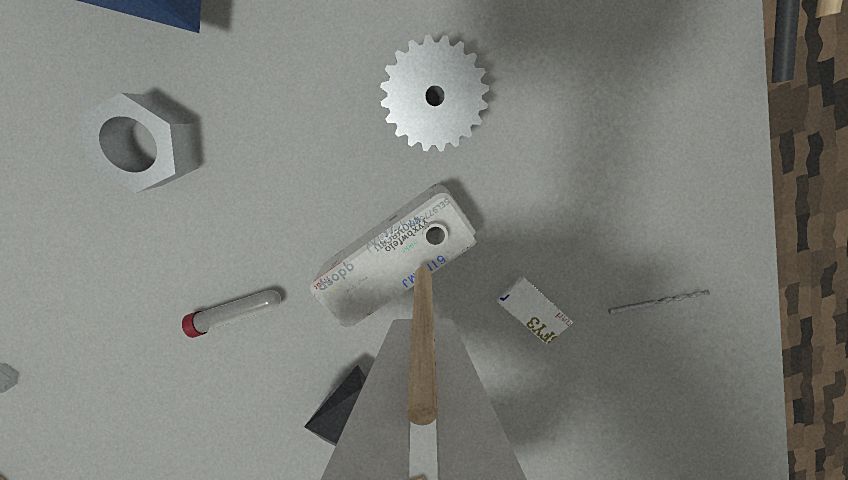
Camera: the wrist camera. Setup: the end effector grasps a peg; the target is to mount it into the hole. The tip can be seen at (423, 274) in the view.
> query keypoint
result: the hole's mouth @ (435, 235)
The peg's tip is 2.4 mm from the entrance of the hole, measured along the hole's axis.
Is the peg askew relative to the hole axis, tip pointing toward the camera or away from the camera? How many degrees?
Toward, 1.9°
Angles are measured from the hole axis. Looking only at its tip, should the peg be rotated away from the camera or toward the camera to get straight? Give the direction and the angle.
Away from the camera, 1.9°
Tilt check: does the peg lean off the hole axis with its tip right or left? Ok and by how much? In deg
Right, 2.8°
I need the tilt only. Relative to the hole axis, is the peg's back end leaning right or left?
Left
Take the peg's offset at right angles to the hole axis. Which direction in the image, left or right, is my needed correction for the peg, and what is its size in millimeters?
Right, 7 mm
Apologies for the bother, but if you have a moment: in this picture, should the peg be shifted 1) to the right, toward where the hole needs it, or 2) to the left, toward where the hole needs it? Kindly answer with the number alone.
1
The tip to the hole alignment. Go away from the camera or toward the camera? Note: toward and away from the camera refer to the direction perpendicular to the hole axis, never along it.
Toward
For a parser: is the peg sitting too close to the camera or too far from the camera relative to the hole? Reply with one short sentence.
It is too far from the camera.
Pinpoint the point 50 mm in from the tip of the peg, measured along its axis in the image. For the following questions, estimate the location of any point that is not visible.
(422, 356)
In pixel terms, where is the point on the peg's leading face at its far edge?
(424, 281)
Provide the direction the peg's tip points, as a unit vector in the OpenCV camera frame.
[0.00, -0.36, 0.93]
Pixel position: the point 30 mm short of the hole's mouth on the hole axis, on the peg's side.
(442, 265)
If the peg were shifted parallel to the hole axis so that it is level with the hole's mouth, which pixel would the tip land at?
(422, 271)
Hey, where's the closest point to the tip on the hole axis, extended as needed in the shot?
(435, 237)
